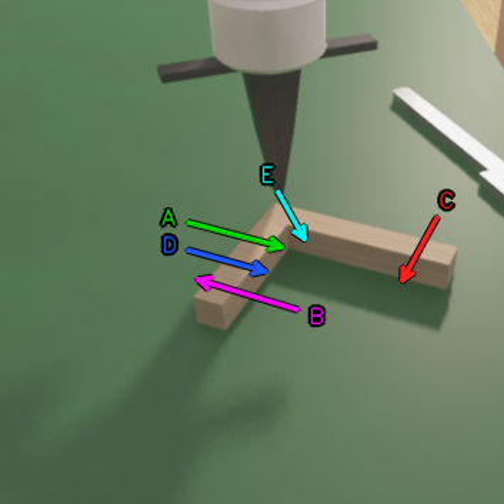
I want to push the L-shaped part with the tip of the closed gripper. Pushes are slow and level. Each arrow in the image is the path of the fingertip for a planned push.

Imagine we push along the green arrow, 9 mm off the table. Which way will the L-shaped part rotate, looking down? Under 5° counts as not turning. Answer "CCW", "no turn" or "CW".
no turn

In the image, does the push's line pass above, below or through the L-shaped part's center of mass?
Through it

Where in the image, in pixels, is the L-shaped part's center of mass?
(312, 254)

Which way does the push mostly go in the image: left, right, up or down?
right

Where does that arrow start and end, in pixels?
From (188, 222) to (281, 246)
